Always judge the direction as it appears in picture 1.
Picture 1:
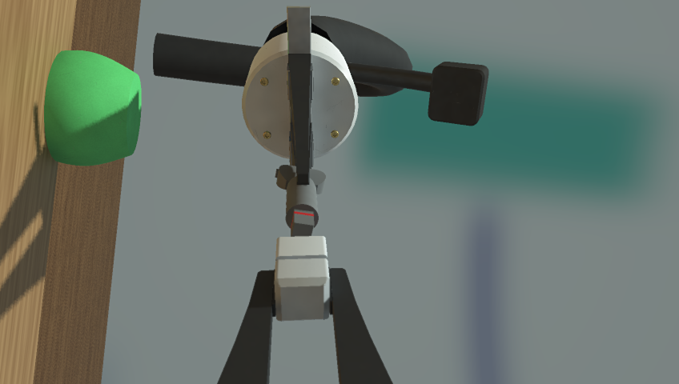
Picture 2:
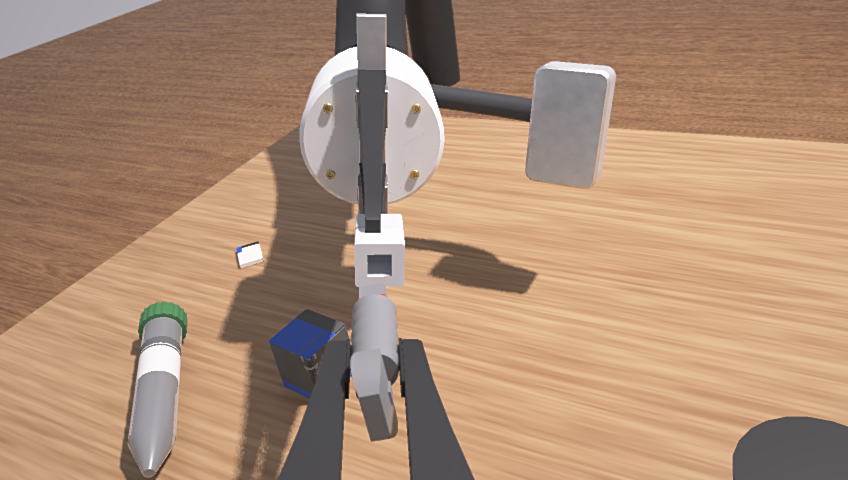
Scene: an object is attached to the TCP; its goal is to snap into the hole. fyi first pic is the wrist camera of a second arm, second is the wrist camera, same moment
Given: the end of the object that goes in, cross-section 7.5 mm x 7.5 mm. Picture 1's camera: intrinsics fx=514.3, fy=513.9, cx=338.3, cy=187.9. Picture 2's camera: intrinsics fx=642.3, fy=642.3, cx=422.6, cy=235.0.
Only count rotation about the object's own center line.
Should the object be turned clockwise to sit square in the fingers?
No
